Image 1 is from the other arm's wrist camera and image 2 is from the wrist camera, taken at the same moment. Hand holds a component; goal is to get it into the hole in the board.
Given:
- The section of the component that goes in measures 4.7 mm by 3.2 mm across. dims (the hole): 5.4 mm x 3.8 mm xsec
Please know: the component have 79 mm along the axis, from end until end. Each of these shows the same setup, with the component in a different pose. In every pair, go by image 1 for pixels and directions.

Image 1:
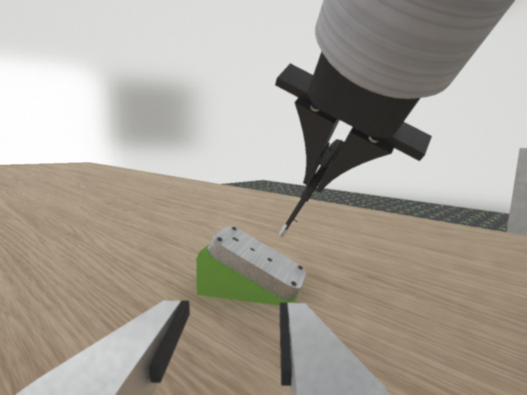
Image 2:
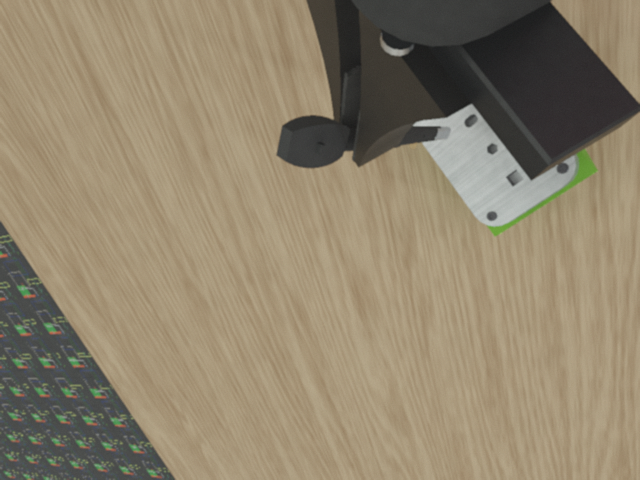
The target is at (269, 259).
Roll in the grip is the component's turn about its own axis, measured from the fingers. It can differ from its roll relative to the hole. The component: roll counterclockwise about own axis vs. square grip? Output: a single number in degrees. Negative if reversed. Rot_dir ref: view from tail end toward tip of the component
27
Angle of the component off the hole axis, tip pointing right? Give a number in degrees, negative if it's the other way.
-4
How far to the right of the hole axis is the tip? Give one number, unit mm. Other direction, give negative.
-2
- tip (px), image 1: (280, 235)
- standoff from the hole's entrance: 17 mm

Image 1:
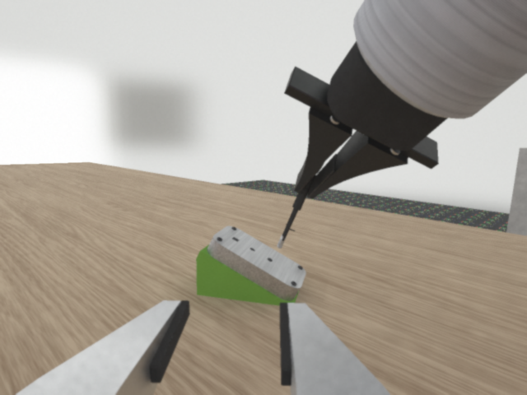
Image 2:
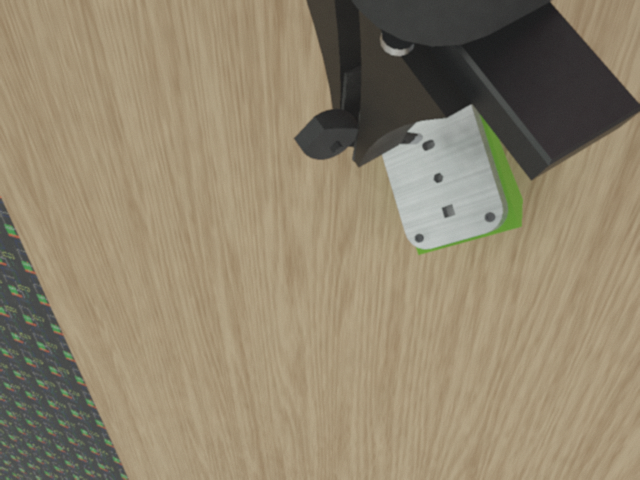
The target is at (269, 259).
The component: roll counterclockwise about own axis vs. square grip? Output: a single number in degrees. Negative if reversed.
0
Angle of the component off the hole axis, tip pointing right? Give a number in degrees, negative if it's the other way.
5
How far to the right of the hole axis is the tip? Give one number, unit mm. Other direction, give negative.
1
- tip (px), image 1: (279, 247)
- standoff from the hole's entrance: 12 mm

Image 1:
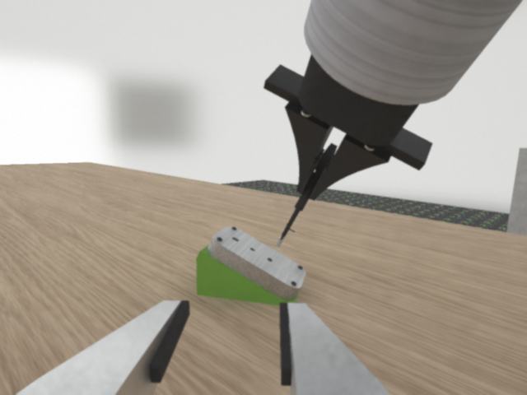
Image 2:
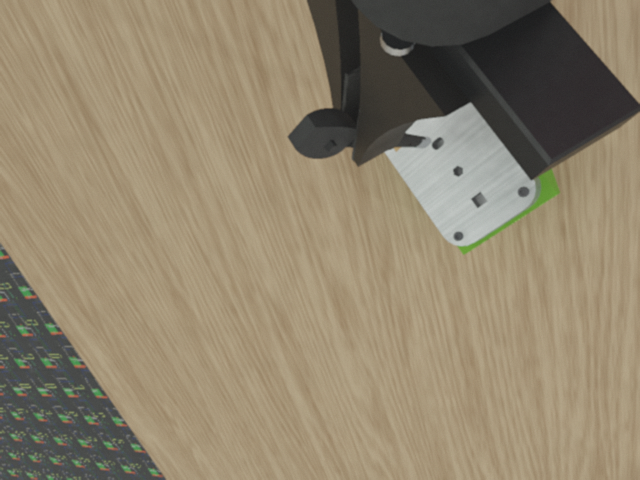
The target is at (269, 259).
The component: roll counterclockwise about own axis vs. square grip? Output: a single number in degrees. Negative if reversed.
0
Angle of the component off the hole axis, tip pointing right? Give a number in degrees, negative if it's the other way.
0
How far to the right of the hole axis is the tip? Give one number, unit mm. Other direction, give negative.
0
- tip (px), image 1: (277, 245)
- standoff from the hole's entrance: 12 mm

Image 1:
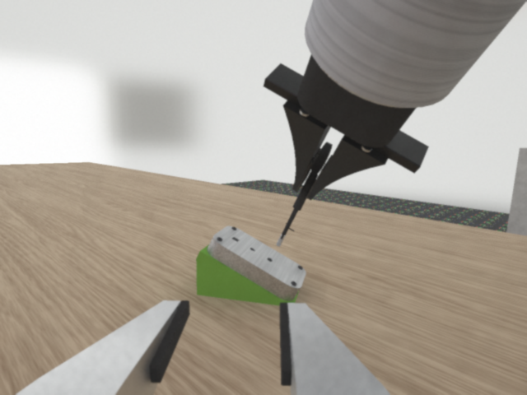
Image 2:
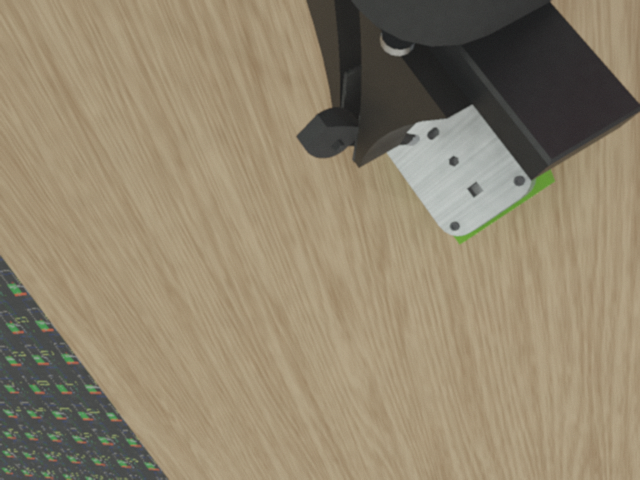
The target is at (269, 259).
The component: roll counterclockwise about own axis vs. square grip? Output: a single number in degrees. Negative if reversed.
0
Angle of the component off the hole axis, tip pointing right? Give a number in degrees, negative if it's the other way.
2
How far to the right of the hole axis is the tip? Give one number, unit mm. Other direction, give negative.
0
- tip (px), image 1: (278, 244)
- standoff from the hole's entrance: 11 mm
